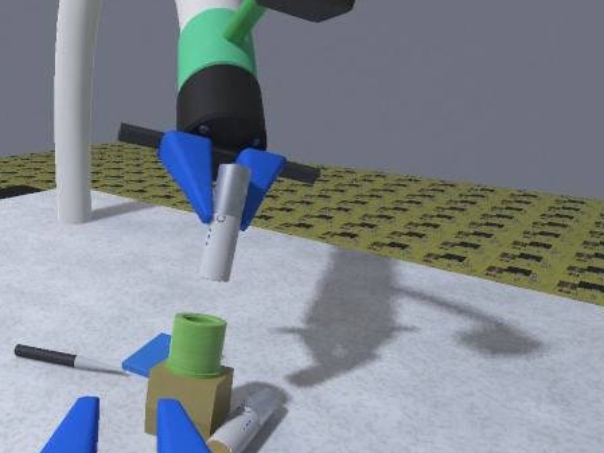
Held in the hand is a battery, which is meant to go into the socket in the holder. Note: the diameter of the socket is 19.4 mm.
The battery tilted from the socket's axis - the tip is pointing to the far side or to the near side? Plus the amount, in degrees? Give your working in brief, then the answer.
If it were straight, the battery would be seen about 83° from end-on
It's seen about 85° from end-on
Its back end leans 85 - 83 = 2° to the far side, so its tip points to the near side
Answer: 2° to the near side

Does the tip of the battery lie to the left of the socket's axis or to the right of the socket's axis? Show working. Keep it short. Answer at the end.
Tip at (213,279), socket at (200,318)
Gap along the axis ≈ 24.5 mm
Pushed straight in, it lands at (207,319)
Its miss has a component of 6.8 px right
Scale that way ≈ 1.67 px/mm
Offset = 6.8 / 1.67 = 4.1 mm
Answer: right

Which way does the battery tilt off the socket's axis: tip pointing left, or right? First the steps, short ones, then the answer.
Tip at (213,279)
50 mm back along its center line: (230,193)
If it were straight, that would be at (226,192)
The difference has a component of 4.3 px right
At about 1.77 px/mm, that's 4.3 / 1.77 = 2.4 mm
Its back end leans asin(2.4 / 50) = 3° that way, so its tip points left
Answer: left
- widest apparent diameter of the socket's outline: 32 px
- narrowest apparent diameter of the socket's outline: 7 px
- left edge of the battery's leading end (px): (198,276)
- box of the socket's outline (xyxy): [184, 314, 216, 322]
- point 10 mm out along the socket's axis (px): (203,302)
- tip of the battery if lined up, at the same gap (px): (206,278)
